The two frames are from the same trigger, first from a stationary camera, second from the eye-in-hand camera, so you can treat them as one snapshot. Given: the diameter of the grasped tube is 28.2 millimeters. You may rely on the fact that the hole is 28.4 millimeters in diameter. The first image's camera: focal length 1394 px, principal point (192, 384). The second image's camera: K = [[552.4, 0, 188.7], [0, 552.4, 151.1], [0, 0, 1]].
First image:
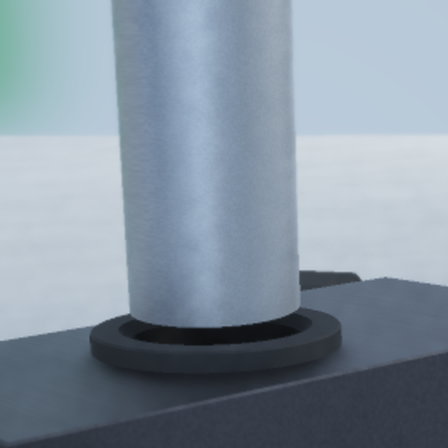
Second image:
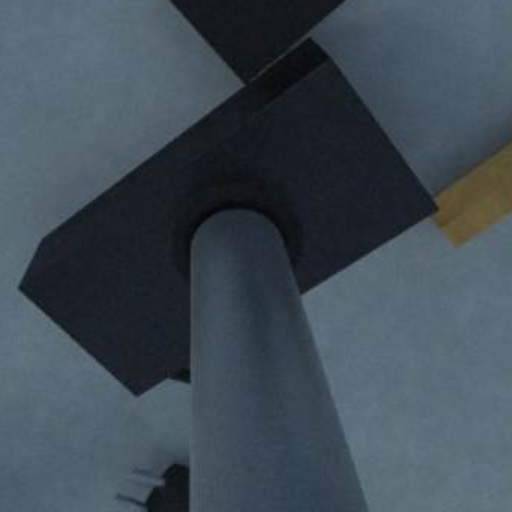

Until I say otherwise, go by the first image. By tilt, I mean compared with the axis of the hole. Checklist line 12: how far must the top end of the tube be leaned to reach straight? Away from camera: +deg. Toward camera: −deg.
3°

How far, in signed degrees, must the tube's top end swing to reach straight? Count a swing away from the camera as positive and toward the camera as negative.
+3°

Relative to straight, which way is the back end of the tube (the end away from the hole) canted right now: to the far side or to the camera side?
Camera side
